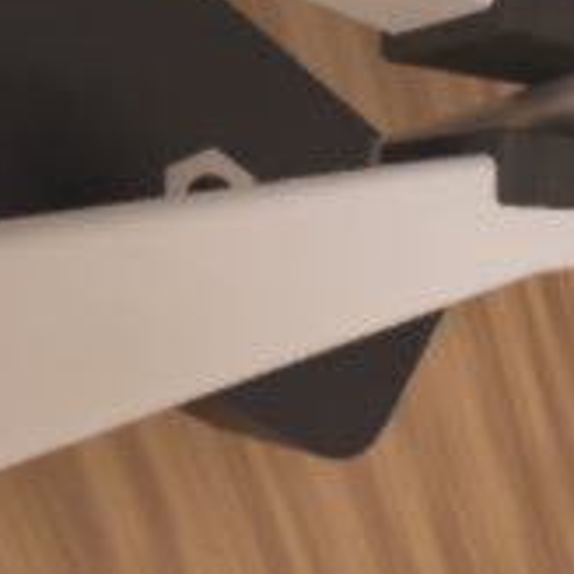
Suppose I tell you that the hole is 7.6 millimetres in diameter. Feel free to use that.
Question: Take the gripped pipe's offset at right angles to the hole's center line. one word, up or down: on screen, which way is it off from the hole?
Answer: up

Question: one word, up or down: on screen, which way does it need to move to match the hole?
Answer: down

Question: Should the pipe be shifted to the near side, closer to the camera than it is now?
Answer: Yes

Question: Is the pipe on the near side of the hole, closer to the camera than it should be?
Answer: No

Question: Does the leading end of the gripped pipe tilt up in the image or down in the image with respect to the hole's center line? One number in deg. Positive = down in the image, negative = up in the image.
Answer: +5

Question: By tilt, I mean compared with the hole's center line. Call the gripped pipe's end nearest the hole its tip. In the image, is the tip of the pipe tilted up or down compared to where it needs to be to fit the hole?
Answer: down

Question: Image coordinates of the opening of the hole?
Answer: (211, 198)

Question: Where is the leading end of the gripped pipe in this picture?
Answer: (393, 162)

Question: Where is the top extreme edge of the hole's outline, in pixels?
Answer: (207, 173)

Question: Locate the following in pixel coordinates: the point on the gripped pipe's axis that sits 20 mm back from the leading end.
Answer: (493, 132)

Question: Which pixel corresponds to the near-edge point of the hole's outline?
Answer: (185, 201)

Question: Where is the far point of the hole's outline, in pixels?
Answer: (235, 195)

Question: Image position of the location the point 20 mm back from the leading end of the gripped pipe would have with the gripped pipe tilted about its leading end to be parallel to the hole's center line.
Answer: (496, 149)

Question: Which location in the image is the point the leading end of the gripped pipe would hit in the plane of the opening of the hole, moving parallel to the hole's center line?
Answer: (242, 180)
